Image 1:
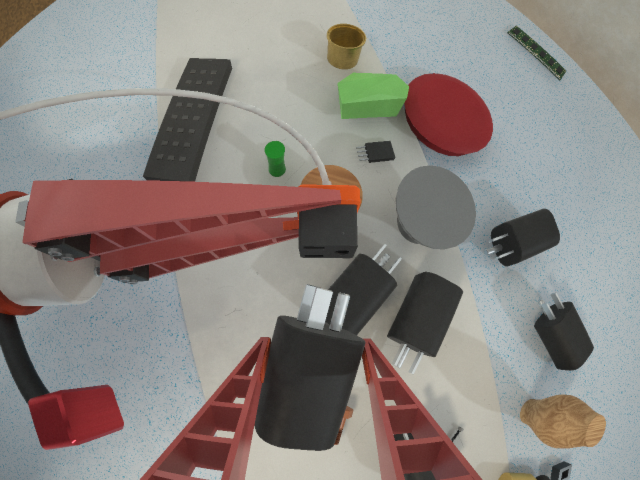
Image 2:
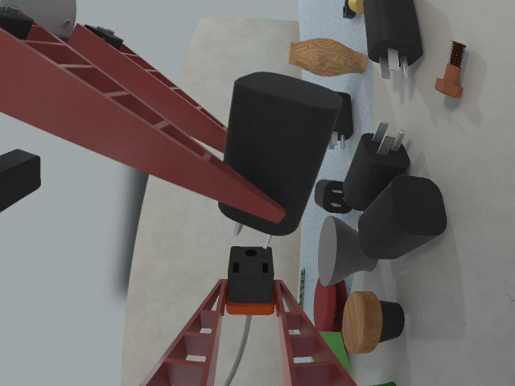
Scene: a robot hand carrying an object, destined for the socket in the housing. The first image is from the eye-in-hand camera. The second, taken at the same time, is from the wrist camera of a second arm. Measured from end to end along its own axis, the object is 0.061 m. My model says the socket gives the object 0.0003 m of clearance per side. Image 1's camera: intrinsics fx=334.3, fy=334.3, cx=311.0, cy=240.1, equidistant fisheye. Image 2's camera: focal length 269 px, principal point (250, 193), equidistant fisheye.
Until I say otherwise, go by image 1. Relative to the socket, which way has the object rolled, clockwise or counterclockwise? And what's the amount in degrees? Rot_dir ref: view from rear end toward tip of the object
Clockwise, 20 deg
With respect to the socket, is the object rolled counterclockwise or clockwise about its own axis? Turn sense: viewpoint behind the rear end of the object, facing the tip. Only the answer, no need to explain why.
Clockwise
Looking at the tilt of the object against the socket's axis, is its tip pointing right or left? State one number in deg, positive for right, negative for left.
14
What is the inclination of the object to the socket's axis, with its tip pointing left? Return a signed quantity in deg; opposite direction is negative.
-14
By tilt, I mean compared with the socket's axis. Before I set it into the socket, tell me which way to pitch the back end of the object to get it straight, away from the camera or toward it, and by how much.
Toward the camera by 9°
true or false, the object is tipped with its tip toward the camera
true
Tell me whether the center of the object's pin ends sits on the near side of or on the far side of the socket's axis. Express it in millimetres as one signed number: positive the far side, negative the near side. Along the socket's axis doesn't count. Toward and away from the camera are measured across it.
2.3
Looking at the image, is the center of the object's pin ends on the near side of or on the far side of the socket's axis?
Far side
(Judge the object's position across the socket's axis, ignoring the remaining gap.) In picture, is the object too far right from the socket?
Yes
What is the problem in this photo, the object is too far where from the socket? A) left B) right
B
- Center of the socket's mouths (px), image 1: (327, 252)
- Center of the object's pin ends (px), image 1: (331, 290)
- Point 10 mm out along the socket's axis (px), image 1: (327, 277)
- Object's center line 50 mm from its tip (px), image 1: (298, 408)
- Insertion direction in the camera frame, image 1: [0.02, -0.96, 0.28]
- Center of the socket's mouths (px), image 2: (251, 260)
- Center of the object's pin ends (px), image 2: (256, 230)
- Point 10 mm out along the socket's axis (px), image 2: (251, 241)
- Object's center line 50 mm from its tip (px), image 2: (285, 118)
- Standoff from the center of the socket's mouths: 14.6 mm
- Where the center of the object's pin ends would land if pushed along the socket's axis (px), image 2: (256, 258)
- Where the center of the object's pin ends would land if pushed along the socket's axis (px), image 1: (331, 253)
